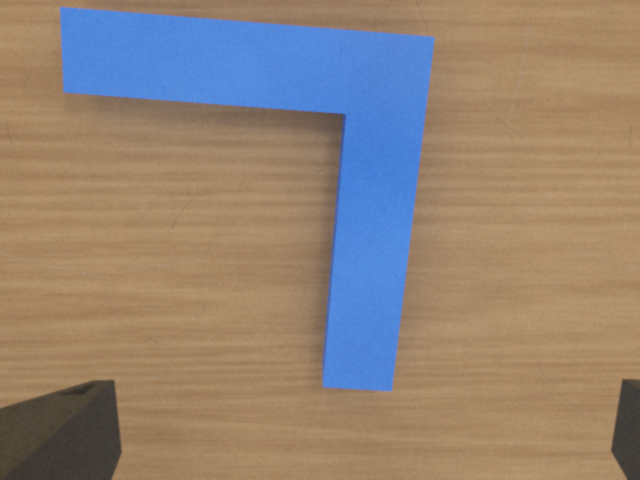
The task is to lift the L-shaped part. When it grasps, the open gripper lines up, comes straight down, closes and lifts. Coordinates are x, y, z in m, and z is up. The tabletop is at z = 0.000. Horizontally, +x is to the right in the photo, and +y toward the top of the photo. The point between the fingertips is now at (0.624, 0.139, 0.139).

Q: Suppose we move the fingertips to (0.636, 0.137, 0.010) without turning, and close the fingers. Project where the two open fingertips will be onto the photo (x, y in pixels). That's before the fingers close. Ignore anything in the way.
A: (255, 241) and (488, 241)

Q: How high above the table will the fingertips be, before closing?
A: 0.010 m

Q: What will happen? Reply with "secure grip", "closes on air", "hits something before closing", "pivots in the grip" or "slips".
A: secure grip
